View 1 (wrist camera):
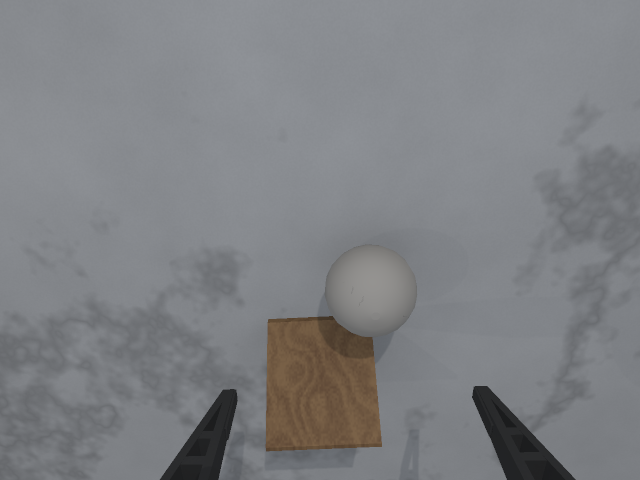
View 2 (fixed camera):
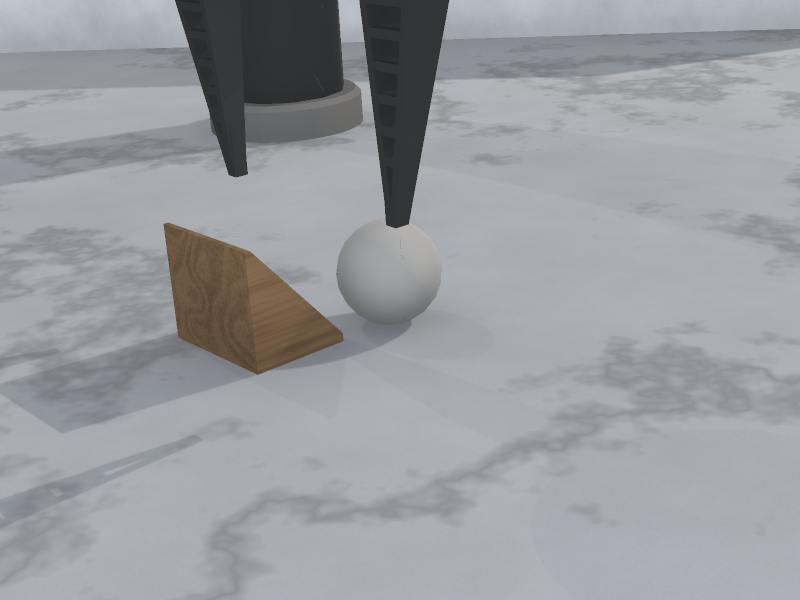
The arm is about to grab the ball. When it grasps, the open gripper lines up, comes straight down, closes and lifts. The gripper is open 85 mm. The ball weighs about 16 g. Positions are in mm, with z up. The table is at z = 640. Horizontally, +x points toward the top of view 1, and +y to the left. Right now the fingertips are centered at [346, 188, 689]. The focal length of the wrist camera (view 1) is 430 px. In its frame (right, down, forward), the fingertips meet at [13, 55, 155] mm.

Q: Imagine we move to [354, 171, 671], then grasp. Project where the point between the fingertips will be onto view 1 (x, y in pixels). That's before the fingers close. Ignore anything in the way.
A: [393, 341]

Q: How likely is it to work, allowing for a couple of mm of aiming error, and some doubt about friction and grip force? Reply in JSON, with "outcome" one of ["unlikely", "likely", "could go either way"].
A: {"outcome": "unlikely"}
